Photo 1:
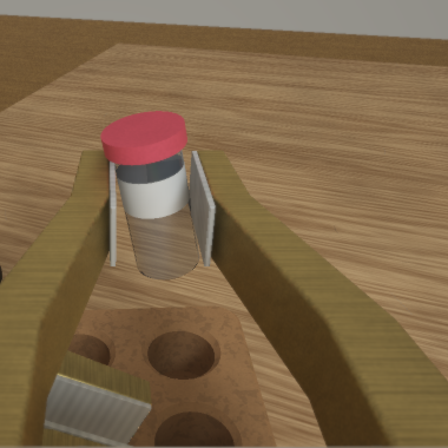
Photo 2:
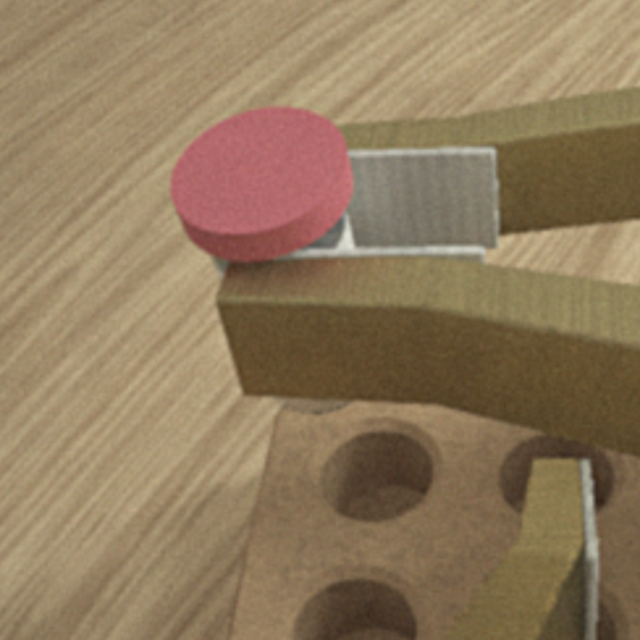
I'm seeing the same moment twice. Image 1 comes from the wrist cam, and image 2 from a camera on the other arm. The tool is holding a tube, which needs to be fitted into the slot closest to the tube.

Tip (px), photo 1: [168, 262]
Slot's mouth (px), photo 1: [180, 349]
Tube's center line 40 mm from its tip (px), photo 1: [147, 153]
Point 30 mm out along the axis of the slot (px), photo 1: [181, 278]
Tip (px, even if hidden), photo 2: [320, 366]
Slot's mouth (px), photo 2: [375, 468]
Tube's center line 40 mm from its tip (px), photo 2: [269, 207]
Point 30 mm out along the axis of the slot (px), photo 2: [352, 364]
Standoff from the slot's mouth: 33.5 mm
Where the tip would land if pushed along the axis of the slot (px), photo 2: [350, 483]
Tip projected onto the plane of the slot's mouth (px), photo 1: [168, 340]
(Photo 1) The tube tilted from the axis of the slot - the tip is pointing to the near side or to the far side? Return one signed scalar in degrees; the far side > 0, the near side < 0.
1.1
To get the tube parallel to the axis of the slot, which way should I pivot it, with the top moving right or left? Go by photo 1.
Right
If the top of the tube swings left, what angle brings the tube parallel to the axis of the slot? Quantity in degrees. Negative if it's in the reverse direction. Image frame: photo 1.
-8.9
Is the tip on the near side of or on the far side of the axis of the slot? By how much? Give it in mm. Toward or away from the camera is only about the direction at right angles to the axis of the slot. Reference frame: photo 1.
Far side, 4.2 mm
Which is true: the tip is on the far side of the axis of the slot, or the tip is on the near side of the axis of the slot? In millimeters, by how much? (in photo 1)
Far side, 4.2 mm
